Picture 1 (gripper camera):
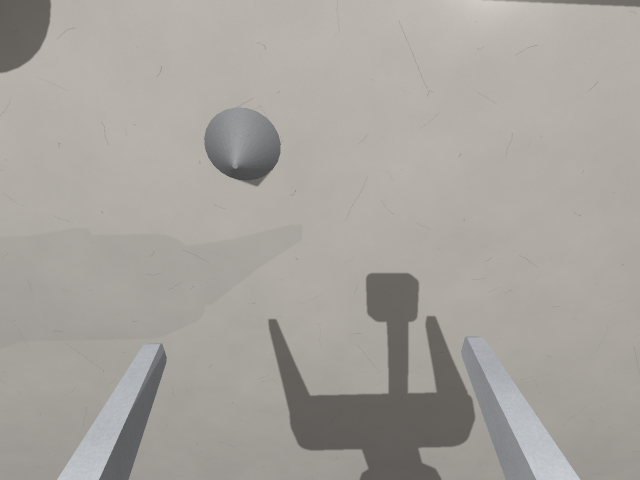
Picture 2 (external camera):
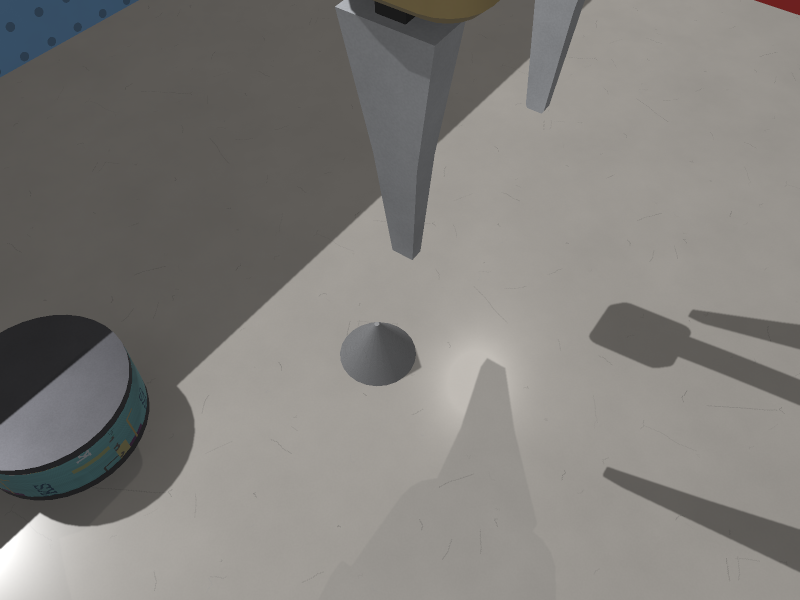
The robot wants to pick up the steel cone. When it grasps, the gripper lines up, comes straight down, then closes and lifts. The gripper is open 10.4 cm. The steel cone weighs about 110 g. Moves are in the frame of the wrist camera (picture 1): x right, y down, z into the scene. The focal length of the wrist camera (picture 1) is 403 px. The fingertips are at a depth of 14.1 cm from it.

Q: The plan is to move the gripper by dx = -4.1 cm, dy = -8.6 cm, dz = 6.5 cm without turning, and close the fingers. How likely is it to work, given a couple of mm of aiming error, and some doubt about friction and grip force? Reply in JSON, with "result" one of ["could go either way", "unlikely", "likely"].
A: {"result": "could go either way"}

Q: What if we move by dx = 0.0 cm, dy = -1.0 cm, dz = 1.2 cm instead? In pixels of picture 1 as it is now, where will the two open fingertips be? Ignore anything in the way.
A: (176, 315) and (451, 310)

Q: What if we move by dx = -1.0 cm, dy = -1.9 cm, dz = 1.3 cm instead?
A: (152, 290) and (425, 285)
